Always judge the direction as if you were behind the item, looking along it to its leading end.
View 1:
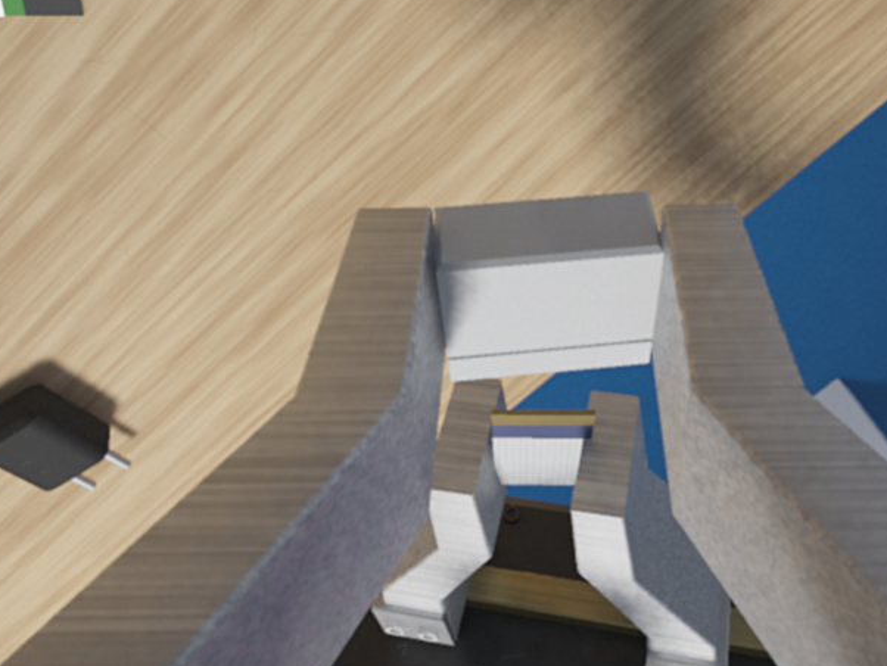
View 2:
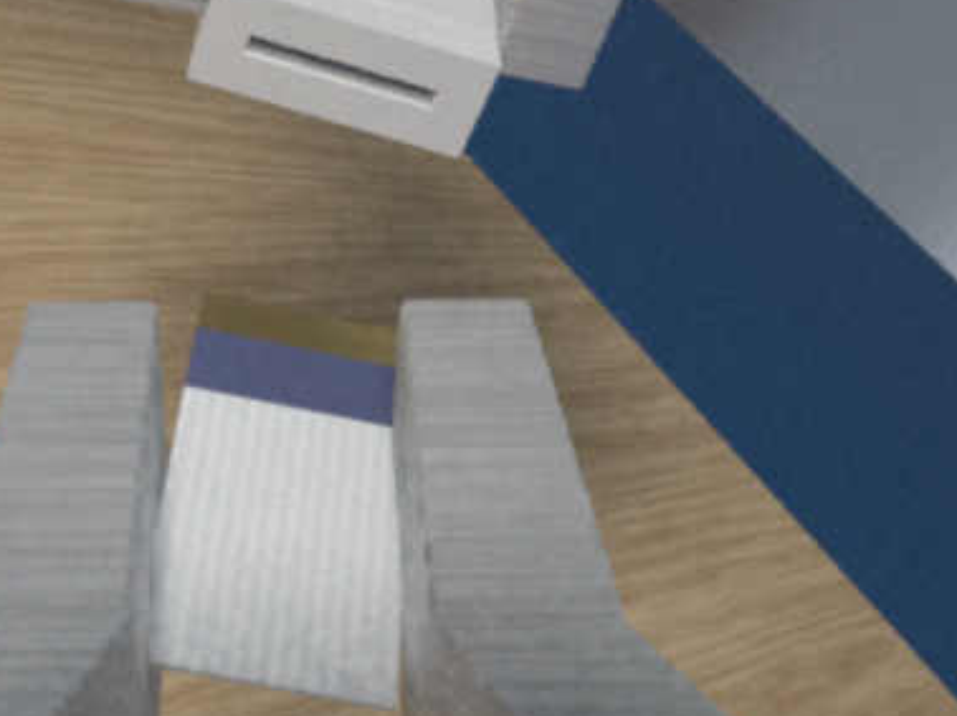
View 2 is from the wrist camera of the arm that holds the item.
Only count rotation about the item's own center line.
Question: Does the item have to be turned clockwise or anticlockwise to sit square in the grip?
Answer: Anticlockwise

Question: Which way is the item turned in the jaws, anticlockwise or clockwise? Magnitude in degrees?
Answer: 10.5° clockwise
